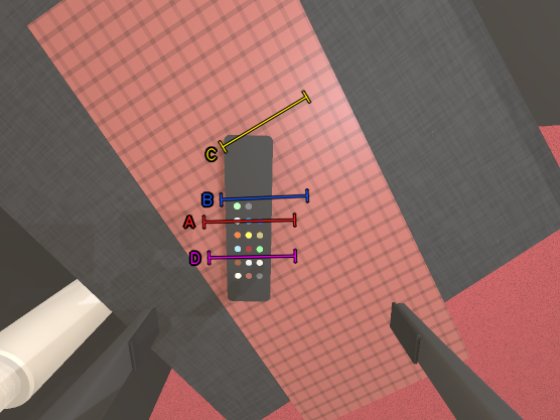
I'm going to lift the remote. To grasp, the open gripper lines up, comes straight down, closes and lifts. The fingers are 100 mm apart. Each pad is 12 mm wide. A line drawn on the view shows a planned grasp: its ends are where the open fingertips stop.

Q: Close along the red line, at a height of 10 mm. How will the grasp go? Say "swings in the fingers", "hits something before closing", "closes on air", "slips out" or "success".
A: success
